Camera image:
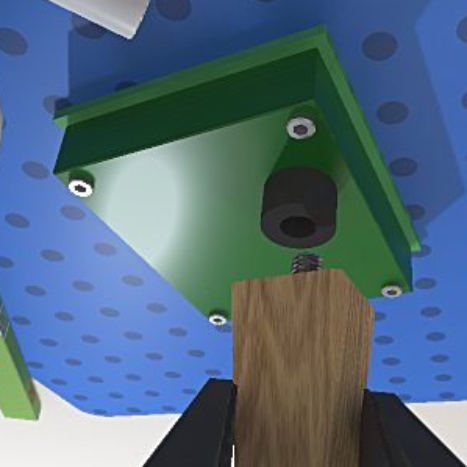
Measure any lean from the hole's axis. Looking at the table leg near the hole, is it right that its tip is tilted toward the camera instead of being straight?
Yes
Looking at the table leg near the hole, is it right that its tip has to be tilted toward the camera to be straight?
No
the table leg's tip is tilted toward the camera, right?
yes
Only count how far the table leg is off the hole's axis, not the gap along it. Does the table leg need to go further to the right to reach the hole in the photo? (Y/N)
N
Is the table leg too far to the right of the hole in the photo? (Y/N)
Y
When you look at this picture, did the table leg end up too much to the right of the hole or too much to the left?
right
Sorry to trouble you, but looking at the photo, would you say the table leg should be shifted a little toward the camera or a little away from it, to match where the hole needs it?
toward
